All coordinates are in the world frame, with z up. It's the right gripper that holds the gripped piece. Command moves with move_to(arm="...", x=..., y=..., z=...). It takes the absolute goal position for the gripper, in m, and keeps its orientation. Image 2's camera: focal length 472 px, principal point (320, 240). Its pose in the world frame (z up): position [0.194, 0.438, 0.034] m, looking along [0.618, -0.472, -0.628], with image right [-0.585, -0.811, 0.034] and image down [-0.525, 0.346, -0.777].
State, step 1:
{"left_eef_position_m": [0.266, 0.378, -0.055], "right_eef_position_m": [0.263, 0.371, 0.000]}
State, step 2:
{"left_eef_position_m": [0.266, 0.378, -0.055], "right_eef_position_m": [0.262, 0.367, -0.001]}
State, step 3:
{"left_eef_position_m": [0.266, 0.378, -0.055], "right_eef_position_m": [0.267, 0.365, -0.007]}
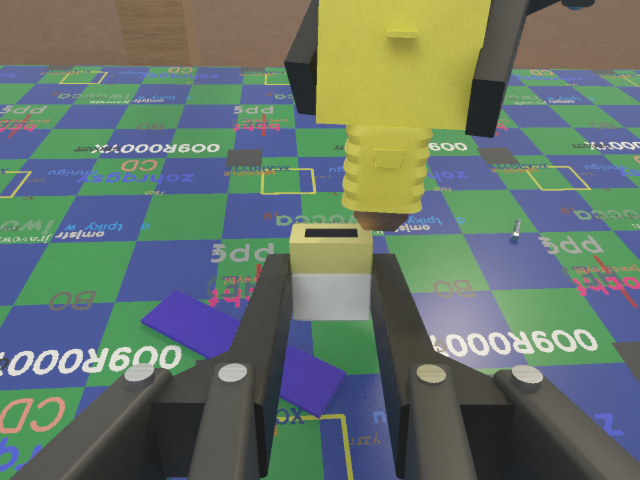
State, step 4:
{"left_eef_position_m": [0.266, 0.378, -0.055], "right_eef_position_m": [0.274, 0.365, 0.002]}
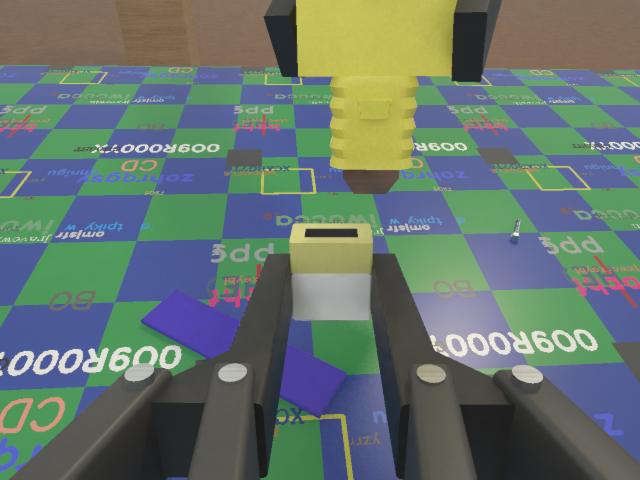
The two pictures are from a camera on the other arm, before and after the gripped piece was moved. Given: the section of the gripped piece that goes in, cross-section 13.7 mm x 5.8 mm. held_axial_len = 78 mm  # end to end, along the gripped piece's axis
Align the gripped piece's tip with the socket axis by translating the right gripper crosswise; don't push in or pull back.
move_to(arm="right", x=0.280, y=0.373, z=0.001)

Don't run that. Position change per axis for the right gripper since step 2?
[0.012, -0.002, 0.003]
